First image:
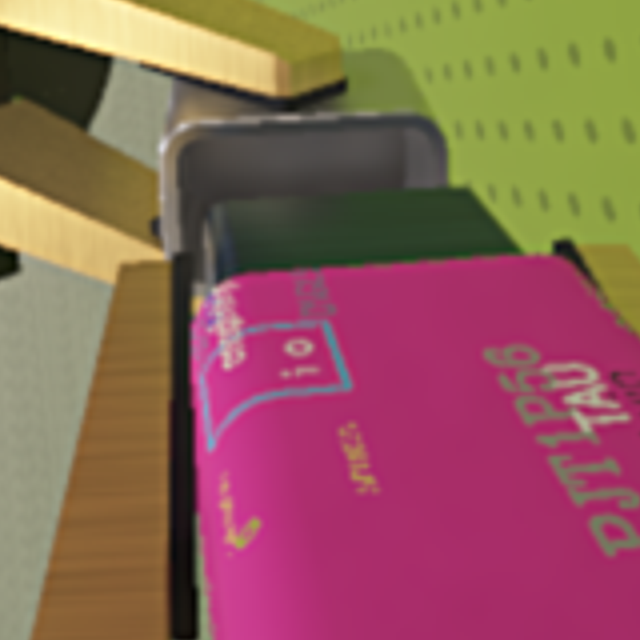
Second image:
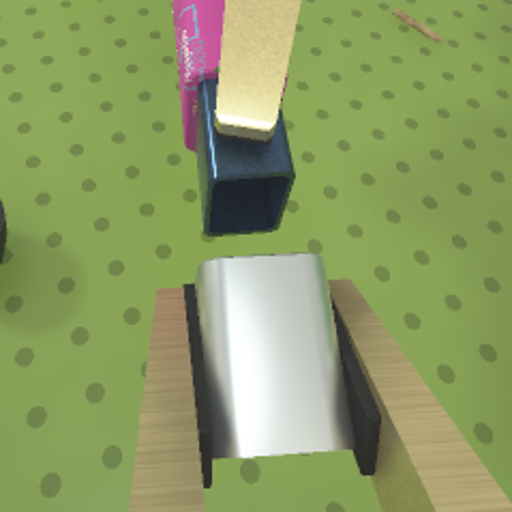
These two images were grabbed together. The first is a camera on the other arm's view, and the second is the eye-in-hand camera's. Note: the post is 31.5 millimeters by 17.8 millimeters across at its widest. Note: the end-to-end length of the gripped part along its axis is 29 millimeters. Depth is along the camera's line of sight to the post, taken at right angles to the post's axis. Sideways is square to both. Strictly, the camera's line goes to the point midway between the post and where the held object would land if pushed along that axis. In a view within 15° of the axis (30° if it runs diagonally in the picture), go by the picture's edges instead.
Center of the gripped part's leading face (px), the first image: (306, 206)
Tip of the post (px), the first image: (346, 271)
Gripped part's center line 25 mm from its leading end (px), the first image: (295, 136)
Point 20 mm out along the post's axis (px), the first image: (315, 203)
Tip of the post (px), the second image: (246, 207)
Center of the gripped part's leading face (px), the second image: (251, 278)
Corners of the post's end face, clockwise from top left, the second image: (208, 176), (297, 170), (277, 231), (203, 237)
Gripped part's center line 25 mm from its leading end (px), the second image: (267, 425)
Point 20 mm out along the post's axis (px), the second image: (260, 302)
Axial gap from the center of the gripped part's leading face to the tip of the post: 0.016 m
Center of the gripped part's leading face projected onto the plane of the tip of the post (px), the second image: (240, 203)
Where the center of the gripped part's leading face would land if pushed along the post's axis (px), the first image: (329, 260)
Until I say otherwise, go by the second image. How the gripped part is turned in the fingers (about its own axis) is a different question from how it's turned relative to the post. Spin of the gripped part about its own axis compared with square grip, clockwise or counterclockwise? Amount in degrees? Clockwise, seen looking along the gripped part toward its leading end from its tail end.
0°
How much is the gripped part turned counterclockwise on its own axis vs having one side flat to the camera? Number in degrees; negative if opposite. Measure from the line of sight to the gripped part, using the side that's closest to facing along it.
-9
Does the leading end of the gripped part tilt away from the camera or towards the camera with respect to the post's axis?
Towards
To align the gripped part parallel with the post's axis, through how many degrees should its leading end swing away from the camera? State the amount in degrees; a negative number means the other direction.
5
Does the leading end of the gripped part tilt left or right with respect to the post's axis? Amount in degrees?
Right, 2°
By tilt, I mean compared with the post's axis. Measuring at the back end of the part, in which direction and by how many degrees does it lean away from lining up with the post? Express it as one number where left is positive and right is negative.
+2°
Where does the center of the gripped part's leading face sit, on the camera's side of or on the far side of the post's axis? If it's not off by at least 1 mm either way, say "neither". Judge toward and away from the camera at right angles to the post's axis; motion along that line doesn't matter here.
Camera's side
